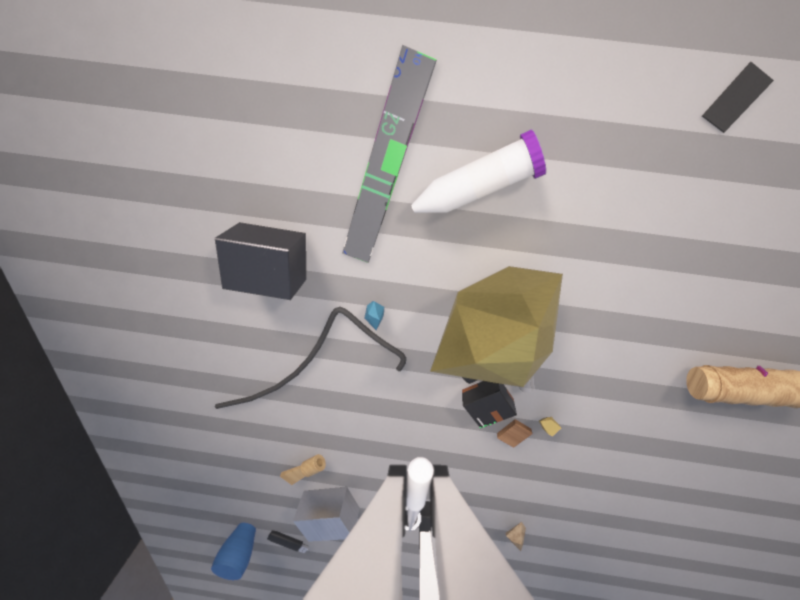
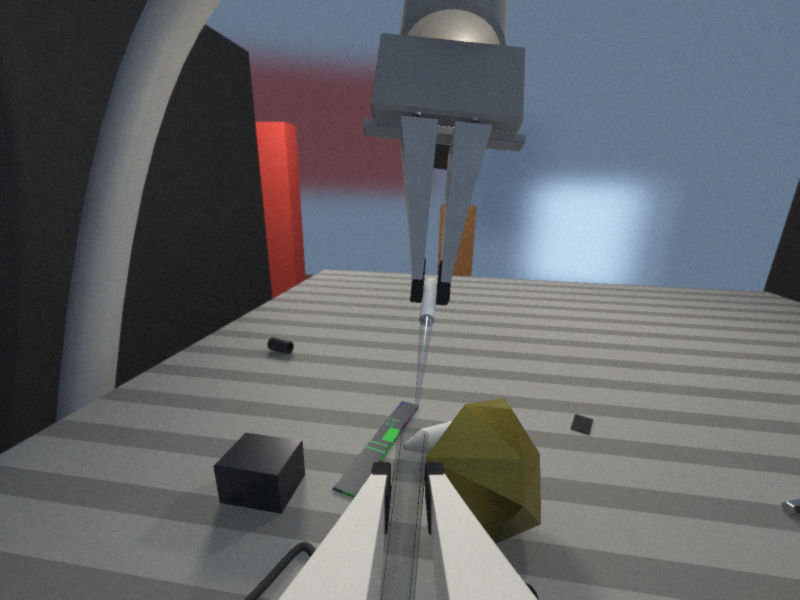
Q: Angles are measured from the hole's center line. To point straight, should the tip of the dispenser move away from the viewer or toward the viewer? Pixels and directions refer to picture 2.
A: away
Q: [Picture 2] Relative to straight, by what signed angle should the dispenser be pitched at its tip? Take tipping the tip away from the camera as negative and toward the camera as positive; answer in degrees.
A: -20.8°
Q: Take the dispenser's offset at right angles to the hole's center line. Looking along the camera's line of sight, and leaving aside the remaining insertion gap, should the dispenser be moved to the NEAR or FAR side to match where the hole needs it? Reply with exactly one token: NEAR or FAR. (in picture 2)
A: FAR
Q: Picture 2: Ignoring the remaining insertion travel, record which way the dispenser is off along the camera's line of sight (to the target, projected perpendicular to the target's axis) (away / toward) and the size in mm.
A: Toward, 4.2 mm
